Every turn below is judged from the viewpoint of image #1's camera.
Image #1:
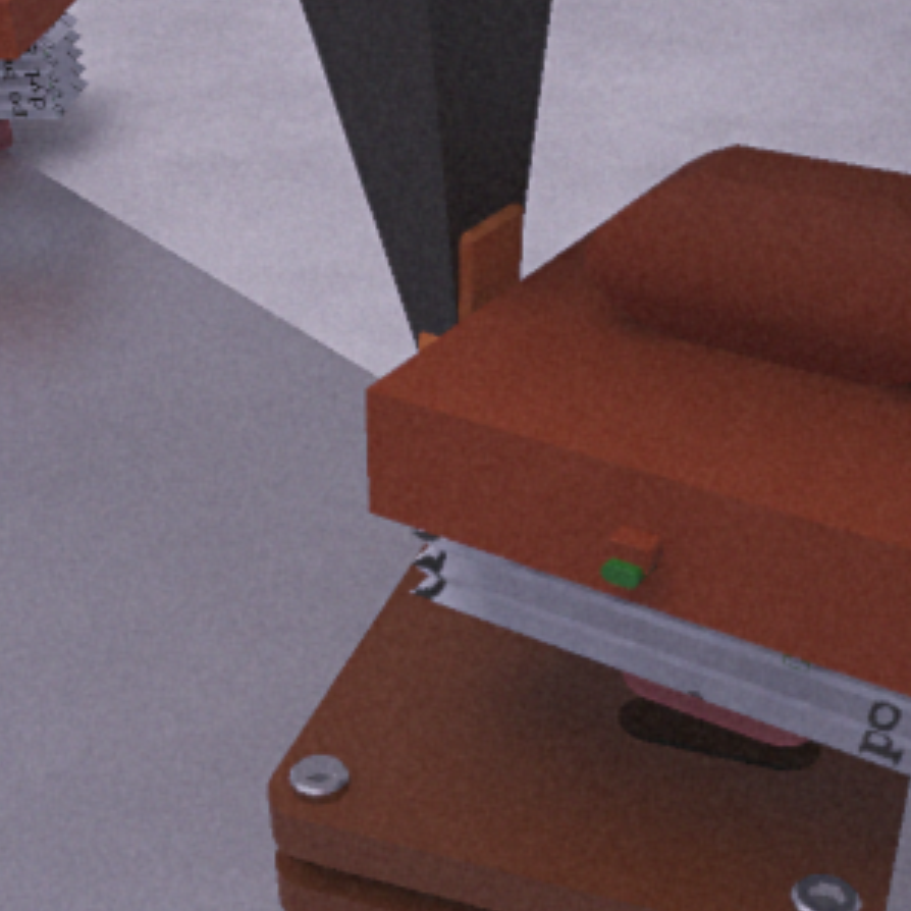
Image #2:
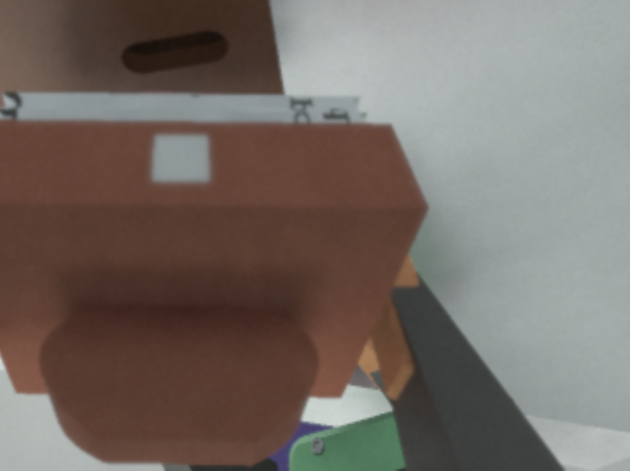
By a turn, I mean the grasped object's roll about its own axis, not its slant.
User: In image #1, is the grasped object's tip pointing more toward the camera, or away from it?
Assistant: away
